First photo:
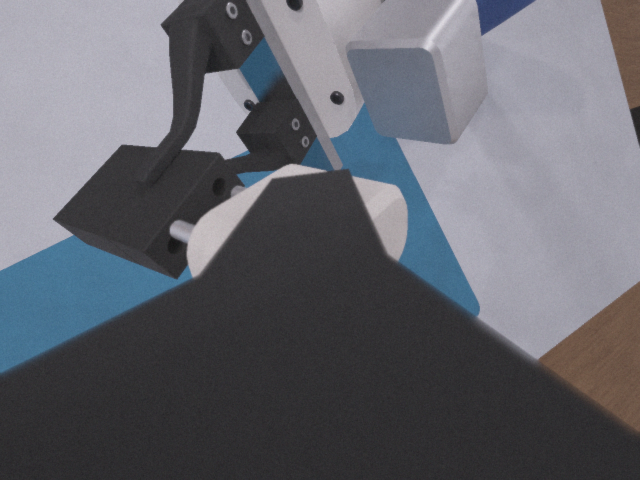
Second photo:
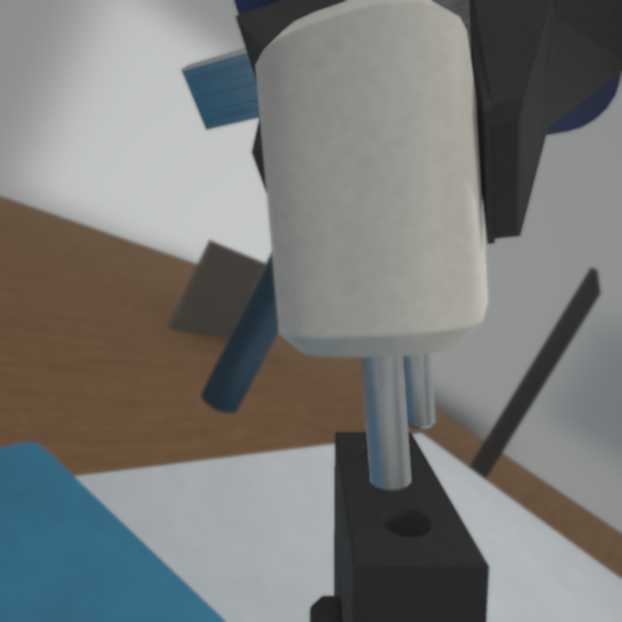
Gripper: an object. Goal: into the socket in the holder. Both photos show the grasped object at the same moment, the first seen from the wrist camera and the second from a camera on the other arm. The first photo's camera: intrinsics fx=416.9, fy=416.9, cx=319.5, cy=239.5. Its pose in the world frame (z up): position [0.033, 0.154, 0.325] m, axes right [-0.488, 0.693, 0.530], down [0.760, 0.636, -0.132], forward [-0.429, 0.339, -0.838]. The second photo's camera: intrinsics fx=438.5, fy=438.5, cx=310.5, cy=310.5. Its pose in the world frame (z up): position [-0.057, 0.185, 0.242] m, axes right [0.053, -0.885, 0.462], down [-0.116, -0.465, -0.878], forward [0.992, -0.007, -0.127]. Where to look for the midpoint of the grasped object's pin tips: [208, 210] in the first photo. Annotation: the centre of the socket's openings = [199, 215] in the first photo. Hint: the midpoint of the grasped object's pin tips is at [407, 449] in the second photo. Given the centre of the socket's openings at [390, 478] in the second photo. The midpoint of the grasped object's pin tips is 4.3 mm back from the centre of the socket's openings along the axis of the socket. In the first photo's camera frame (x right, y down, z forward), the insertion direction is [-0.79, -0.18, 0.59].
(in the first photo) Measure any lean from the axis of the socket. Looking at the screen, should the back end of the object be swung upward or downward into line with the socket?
upward
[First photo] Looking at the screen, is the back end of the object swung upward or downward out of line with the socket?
downward
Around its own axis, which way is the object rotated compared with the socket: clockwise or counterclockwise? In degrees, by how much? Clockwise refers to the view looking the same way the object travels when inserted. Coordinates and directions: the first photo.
Clockwise, 23°
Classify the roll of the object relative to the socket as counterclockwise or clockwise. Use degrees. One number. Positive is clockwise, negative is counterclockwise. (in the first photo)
23
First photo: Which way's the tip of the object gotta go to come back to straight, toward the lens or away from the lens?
Away
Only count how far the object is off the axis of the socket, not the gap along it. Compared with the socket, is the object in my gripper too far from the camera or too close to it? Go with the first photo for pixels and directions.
It's too close to the camera.
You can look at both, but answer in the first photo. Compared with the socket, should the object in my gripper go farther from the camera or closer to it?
It should go farther from the camera.
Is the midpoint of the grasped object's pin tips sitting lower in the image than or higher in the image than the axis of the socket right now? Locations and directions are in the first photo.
Higher
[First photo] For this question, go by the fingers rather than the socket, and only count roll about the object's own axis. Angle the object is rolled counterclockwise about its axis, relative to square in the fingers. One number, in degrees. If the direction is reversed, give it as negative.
-3
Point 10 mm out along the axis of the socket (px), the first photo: [225, 221]
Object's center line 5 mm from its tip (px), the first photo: [221, 214]
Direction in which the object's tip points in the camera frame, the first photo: [-0.80, -0.26, 0.54]
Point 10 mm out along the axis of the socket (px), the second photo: [392, 404]
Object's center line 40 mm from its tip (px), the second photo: [385, 127]
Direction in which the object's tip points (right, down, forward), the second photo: [0.08, 0.99, 0.07]
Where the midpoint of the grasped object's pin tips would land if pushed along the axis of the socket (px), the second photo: [407, 482]
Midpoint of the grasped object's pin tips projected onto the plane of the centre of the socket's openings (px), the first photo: [197, 207]
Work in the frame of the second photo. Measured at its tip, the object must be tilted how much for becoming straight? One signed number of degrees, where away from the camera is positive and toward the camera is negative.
+2°
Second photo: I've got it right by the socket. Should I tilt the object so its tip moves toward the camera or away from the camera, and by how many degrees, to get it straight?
Tip away from the camera, 2°
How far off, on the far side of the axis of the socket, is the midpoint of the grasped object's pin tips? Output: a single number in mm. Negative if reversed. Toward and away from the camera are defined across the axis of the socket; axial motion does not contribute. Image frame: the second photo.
-0.5
